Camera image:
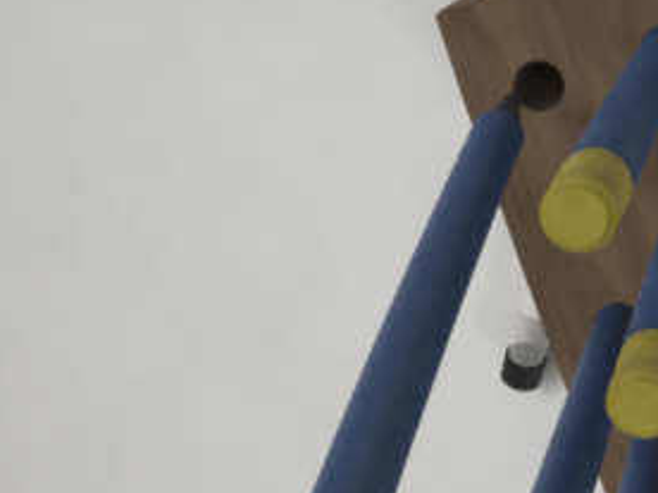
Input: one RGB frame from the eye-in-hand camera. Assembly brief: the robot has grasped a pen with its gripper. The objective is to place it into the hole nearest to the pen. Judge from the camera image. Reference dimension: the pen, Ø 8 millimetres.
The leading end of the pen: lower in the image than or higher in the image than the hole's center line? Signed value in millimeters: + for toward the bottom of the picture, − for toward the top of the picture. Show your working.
Leading end at (518, 87), hole at (538, 86)
Gap along the axis ≈ 3.0 mm
Pushed straight in, it lands at (522, 83)
Its miss has a component of 3.8 px toward the top of the picture
Scale that way ≈ 6.06 px/mm
Offset = 3.8 / 6.06 = 0.6 mm
Answer: -0.6

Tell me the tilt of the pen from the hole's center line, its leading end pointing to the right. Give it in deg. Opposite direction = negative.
-1

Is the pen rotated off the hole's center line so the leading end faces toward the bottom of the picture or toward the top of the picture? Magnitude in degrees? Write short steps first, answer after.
Leading end at (518, 87)
50 mm back along its center line: (449, 248)
If it were straight, that would be at (435, 179)
The difference has a component of 72.1 px toward the bottom of the picture
At about 7.62 px/mm, that's 72.1 / 7.62 = 9.5 mm
Its rear end leans asin(9.5 / 50) = 11° that way, so its leading end points toward the top of the picture
Answer: 11 degrees up
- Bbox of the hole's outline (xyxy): [513, 60, 564, 111]
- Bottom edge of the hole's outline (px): (540, 111)
